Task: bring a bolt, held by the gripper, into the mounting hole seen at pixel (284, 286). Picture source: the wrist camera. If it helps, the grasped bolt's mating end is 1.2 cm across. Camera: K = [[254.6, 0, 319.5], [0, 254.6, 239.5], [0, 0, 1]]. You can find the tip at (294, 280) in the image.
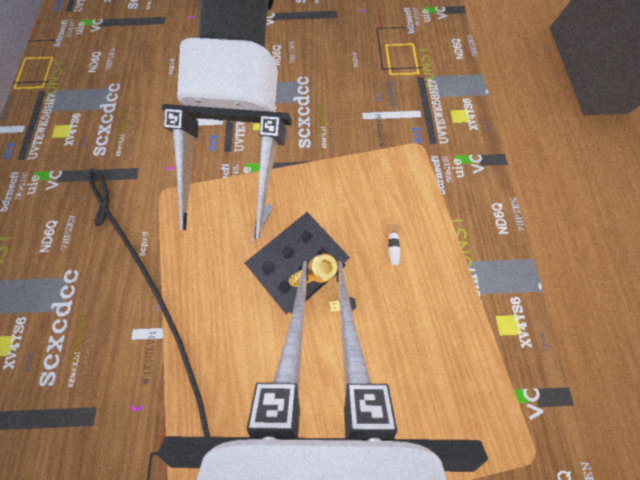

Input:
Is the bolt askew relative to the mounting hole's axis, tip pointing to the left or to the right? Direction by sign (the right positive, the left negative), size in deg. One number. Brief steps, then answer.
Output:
Tip at (294, 280)
50 mm back along its center line: (311, 273)
If it were straight, that would be at (288, 273)
The difference has a component of 22.8 px to the right
At about 1.28 px/mm, that's 22.8 / 1.28 = 17.8 mm
Its tail end leans asin(17.8 / 50) = 21° that way, so its tip points to the left
Answer: -21
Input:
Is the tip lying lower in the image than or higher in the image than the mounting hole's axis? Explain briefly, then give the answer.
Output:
Tip at (294, 280), mounting hole at (284, 286)
Gap along the axis ≈ 28.4 mm
Pushed straight in, it lands at (297, 284)
Its miss has a component of 2.8 px toward the top of the picture
Scale that way ≈ 0.95 px/mm
Offset = 2.8 / 0.95 = 2.9 mm
Answer: Higher
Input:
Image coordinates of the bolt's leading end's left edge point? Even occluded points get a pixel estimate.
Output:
(289, 280)
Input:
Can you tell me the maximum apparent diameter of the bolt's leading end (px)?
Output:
12
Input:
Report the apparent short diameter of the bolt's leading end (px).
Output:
12
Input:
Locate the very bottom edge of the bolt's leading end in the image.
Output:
(294, 286)
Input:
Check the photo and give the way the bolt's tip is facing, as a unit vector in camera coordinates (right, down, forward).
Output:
[-0.35, 0.26, 0.90]
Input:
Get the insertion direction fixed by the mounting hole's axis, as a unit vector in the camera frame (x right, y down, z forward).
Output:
[0.01, 0.27, 0.96]
